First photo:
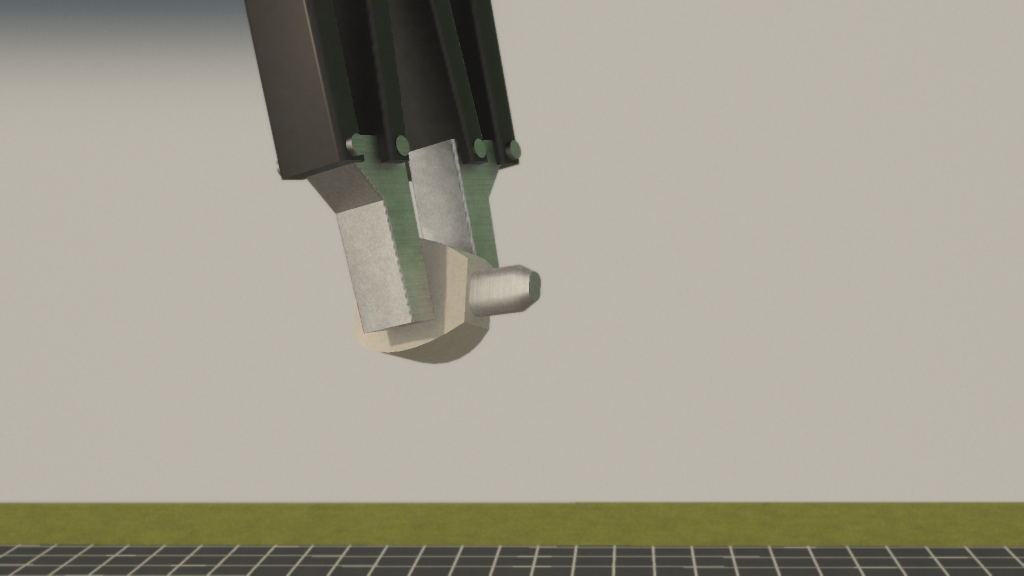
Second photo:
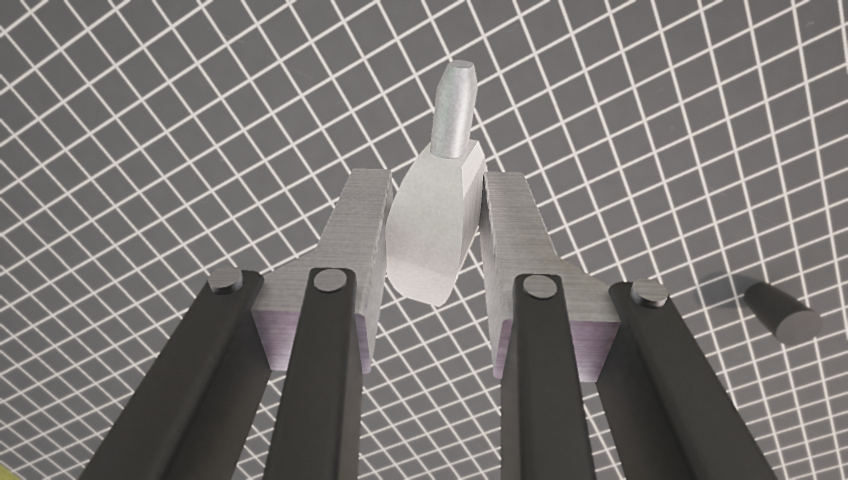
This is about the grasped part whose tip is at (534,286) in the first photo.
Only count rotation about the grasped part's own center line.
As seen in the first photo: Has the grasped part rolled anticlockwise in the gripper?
No
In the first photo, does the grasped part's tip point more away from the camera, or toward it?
Toward
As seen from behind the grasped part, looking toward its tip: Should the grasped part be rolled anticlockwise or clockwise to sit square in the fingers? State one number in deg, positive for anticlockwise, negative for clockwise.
-15.7
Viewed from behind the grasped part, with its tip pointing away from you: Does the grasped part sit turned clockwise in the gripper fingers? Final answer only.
No
